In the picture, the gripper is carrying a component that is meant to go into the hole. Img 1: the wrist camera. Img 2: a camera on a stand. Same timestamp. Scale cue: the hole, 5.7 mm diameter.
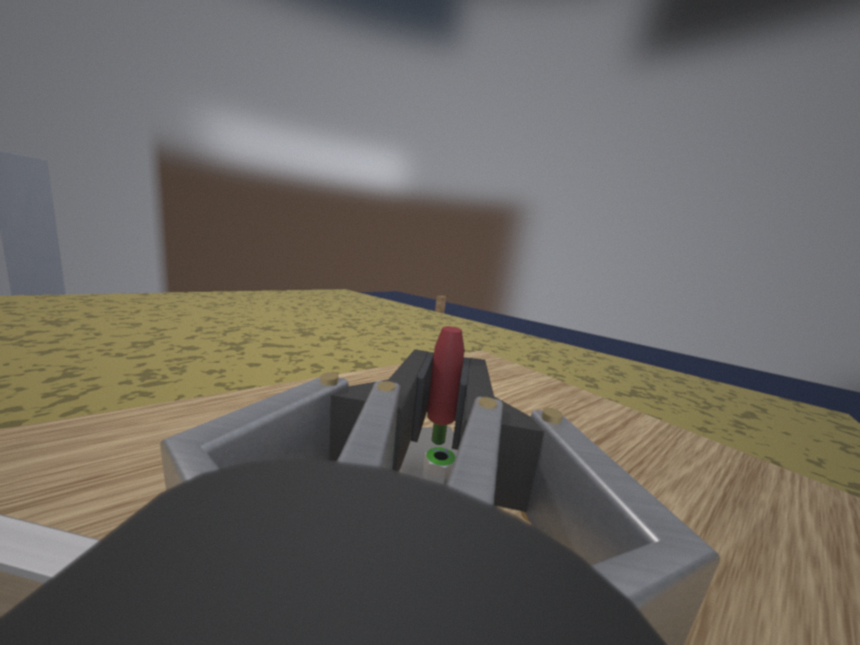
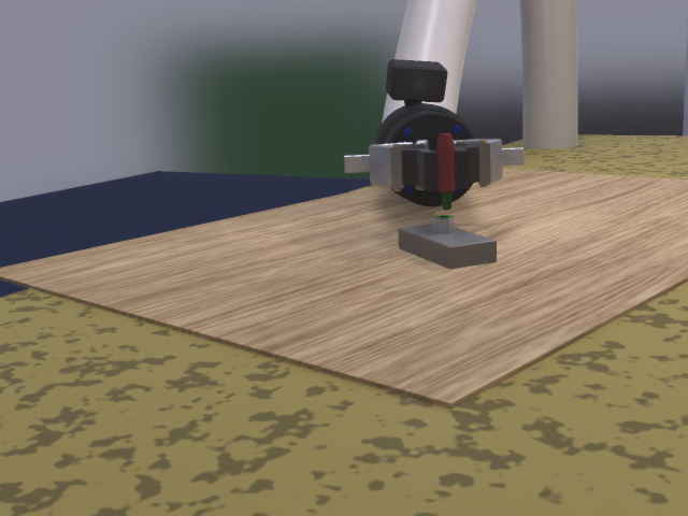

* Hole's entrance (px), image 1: (440, 455)
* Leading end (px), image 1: (438, 442)
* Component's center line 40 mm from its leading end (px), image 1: (450, 343)
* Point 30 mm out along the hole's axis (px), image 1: (450, 382)
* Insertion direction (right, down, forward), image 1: [-0.11, 0.97, 0.21]
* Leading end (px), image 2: (447, 209)
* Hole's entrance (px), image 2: (444, 216)
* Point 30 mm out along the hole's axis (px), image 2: (443, 167)
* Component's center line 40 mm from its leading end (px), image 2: (445, 142)
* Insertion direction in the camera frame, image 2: [0.05, 0.97, 0.23]
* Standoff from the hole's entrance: 4.7 mm
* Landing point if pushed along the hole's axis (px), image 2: (447, 217)
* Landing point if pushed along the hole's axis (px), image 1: (436, 452)
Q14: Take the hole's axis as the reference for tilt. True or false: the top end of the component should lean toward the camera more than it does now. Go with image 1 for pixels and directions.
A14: False
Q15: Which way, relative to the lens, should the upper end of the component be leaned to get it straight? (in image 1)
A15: Away from the lens
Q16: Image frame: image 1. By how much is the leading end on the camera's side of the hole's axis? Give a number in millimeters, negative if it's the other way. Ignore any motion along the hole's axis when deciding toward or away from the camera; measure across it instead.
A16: -1.5
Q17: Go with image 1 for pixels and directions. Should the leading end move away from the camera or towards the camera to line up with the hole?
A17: Towards
